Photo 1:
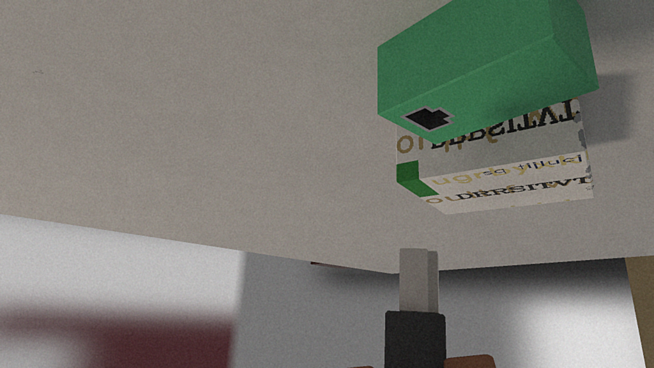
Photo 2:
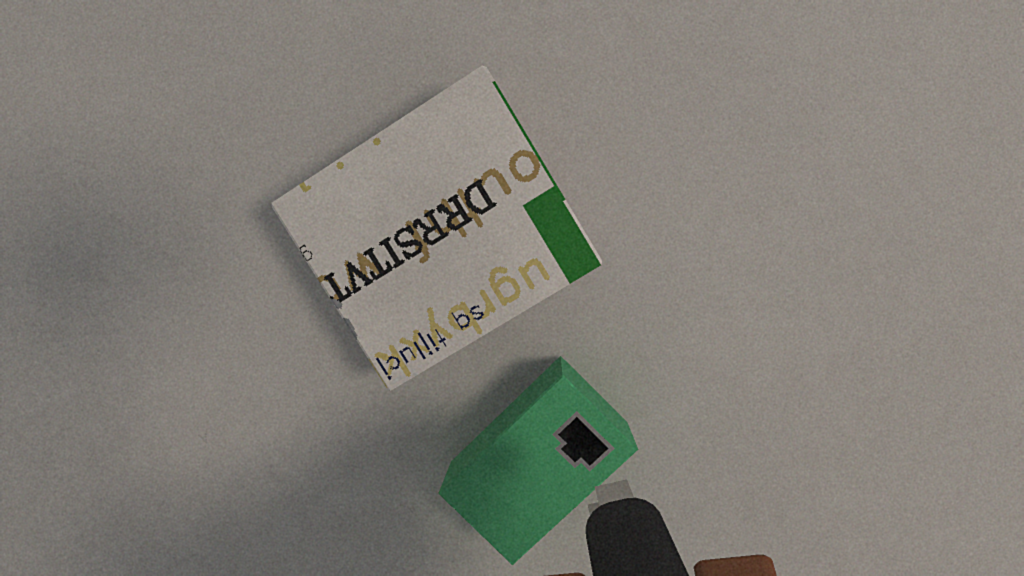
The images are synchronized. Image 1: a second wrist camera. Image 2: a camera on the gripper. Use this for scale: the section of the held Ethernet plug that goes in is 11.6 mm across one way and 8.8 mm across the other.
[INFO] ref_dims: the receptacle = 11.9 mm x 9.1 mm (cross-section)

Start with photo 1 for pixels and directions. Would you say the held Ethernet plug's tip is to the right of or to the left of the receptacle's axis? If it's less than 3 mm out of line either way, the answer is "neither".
left

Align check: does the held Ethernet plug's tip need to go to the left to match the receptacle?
no

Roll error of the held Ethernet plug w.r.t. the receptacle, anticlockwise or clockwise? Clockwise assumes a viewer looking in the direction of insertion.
clockwise

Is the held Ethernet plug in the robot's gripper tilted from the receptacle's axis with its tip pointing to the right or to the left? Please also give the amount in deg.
2° right

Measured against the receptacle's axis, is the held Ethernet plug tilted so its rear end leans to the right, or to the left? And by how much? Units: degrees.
2° left
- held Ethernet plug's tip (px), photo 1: (415, 251)
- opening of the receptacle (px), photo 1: (427, 119)
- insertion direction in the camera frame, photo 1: [0.04, -0.95, 0.31]
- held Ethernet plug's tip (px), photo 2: (617, 509)
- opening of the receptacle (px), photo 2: (583, 441)
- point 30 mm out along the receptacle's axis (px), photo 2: (591, 490)
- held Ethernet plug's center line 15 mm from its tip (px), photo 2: (628, 547)
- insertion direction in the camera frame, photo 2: [0.06, -0.12, 0.99]
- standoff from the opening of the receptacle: 3.8 cm
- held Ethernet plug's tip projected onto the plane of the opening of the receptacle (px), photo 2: (600, 442)
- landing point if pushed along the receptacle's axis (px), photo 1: (411, 118)
